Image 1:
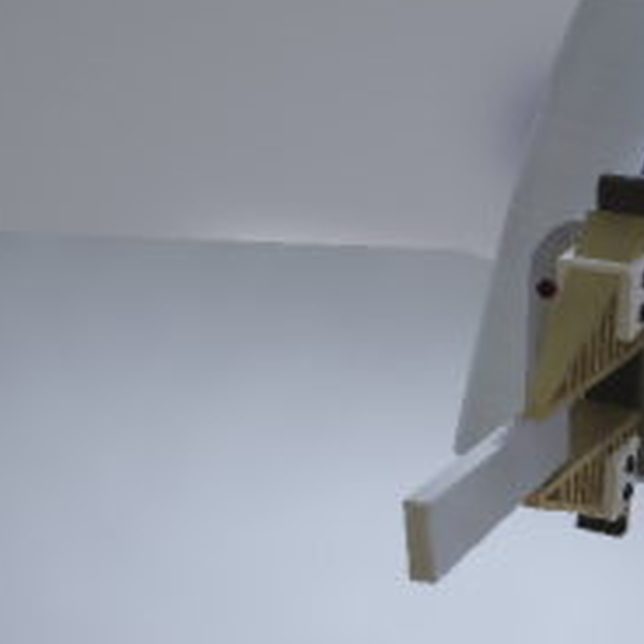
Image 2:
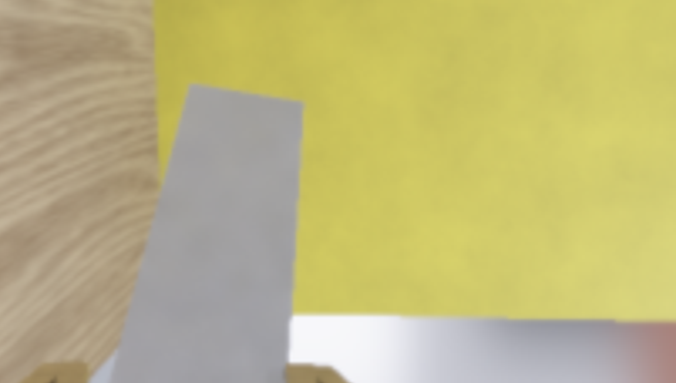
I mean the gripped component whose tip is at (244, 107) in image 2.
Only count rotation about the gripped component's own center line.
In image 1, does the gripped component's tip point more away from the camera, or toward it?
toward
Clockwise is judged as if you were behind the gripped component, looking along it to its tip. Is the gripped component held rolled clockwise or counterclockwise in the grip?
clockwise
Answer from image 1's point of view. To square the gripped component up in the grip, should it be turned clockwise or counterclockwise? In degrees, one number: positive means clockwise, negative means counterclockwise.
7
